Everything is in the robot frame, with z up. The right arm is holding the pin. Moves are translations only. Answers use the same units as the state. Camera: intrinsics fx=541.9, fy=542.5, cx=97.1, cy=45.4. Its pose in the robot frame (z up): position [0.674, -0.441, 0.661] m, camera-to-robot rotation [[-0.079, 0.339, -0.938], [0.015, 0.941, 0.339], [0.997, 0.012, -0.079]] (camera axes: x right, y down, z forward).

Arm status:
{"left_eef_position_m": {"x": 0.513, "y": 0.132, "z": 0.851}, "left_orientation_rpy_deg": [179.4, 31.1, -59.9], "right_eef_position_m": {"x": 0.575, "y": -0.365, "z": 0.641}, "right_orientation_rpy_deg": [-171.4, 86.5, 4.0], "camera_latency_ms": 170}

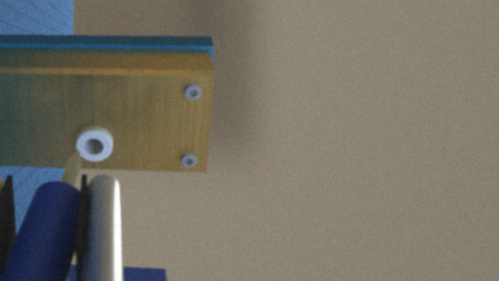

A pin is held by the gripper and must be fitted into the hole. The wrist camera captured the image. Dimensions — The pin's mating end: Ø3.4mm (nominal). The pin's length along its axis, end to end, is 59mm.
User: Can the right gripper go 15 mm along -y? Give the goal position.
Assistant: {"x": 0.575, "y": -0.380, "z": 0.641}
